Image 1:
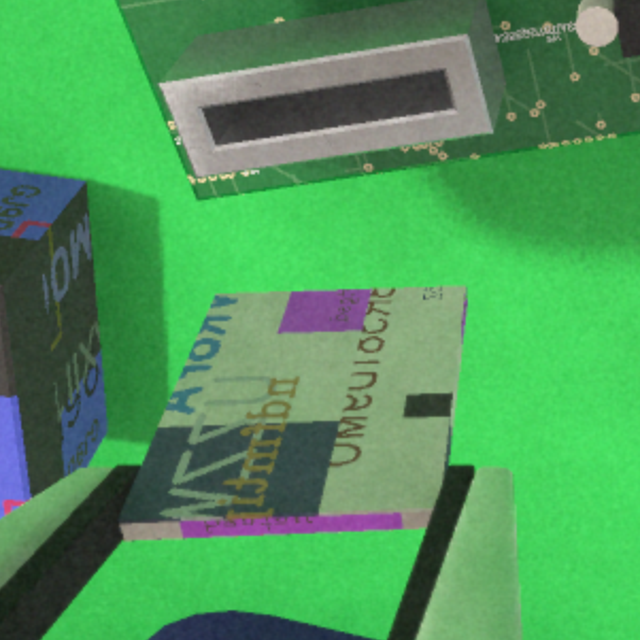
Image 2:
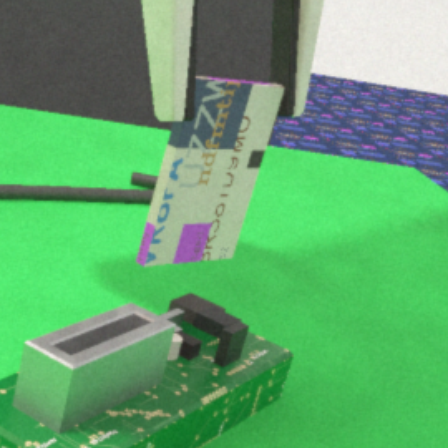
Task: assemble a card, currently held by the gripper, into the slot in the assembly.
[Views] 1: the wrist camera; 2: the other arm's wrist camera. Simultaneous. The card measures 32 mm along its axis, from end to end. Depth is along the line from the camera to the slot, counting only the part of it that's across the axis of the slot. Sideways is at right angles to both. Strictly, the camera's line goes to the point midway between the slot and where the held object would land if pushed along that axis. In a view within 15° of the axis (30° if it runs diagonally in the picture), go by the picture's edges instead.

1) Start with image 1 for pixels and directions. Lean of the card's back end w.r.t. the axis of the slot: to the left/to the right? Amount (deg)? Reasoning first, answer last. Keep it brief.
Leading end at x=343, y=297
30 mm back along its center line: x=285, y=507
If it were straight, that would be at x=262, y=511
The difference has a component of 20.0 px to the right
At about 13.2 px/mm, that's 20.0 / 13.2 = 1.5 mm
Its back end leans asin(1.5 / 30) = 3° that way, so its leading end points to the left
=> 3 deg right

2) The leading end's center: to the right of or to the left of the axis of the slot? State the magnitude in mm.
8.9 mm right

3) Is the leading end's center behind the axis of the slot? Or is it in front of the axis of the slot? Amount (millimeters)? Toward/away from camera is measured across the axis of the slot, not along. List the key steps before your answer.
Image 1: leading end at x=343, y=297, slot at x=326, y=110
Image 2: leading end at x=185, y=260, slot at x=104, y=331
Let g be the gap along the axis, d the offset away from image 1's camera, and s the offset to the right in image 1
s ≈ 8.9 mm
In image 1 it looks 15.5 mm out along the axis: 0.48 g + 0.88 d - 0.06 s = 15.5
In image 2 it looks 15.4 mm out along the axis: 0.91 g - 0.39 d + 0.15 s = 15.4
Solving: g = 18.9 mm, d = 7.9 mm
=> 7.9 mm behind

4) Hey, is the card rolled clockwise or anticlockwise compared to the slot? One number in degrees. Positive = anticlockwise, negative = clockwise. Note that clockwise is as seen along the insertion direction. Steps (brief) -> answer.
Across its leading end, its midline runs from x=218, y=301 to x=466, y=293
Matched to the slot, that would run from x=223, y=318 to x=463, y=276
So it's rolled about 10° clockwise
=> -10
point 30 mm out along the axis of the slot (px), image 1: x=249, y=260
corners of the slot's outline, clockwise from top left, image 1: x=200, y=110, x=442, y=71, x=453, y=110, x=214, y=147
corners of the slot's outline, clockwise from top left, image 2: x=51, y=343, x=134, y=311, x=152, y=320, x=70, y=354
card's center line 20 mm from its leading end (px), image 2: x=217, y=151
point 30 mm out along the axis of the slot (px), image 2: x=138, y=181
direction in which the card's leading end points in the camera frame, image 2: [-0.21, 0.91, 0.37]
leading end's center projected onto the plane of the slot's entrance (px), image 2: x=161, y=354
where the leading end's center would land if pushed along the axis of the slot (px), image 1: x=379, y=202
